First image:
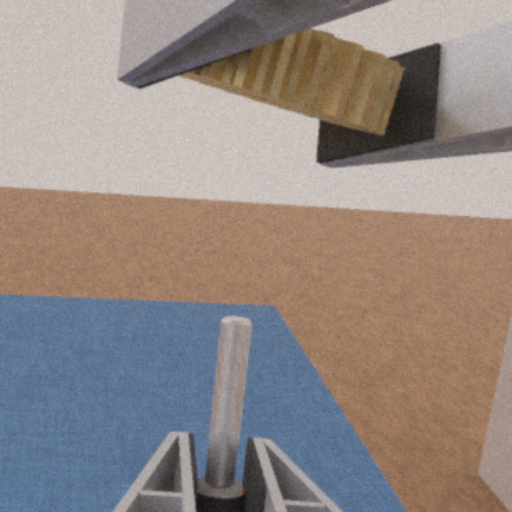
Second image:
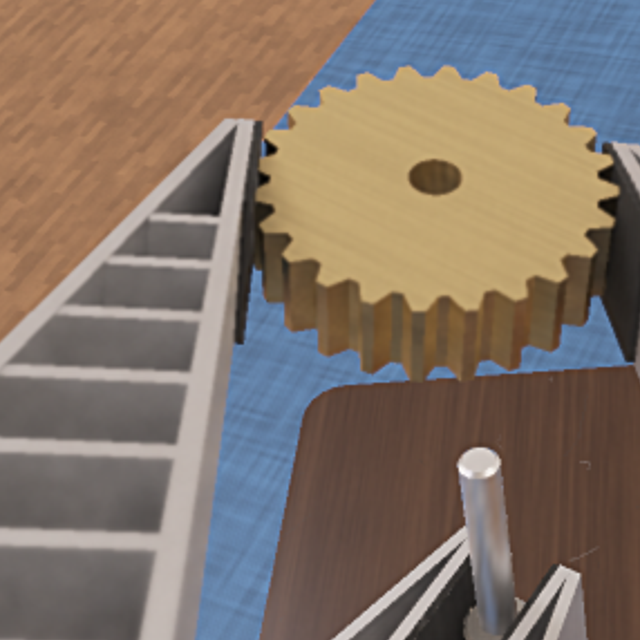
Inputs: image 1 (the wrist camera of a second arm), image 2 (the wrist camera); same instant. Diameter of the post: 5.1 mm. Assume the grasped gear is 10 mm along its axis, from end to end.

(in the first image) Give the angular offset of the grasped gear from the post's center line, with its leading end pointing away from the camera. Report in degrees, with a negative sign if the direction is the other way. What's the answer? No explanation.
0

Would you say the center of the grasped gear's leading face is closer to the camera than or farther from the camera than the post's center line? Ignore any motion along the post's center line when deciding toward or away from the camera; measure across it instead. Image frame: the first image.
Closer

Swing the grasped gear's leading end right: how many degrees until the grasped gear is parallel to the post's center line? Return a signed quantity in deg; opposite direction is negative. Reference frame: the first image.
10

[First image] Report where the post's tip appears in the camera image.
(236, 318)

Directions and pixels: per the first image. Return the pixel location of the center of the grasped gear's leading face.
(263, 99)

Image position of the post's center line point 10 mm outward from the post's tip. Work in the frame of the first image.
(243, 258)

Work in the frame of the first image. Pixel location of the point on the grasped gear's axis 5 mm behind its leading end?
(272, 66)

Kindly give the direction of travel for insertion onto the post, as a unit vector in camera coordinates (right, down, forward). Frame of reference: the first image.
[-0.11, 0.97, 0.24]

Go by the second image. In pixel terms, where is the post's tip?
(478, 459)

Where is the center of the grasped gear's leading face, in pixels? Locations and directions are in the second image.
(432, 246)

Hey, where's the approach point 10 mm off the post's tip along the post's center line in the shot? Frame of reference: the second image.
(470, 397)

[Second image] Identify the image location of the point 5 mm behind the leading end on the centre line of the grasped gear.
(433, 211)

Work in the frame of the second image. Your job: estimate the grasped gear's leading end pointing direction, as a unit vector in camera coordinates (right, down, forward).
[-0.05, 0.80, 0.59]

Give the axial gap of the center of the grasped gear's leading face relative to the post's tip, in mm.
34.9

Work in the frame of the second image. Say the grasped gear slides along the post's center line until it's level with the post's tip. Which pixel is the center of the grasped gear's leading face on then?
(463, 479)

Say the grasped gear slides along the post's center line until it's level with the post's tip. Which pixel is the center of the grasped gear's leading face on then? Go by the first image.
(239, 323)

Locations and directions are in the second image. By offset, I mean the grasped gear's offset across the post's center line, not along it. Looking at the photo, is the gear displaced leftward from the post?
Yes
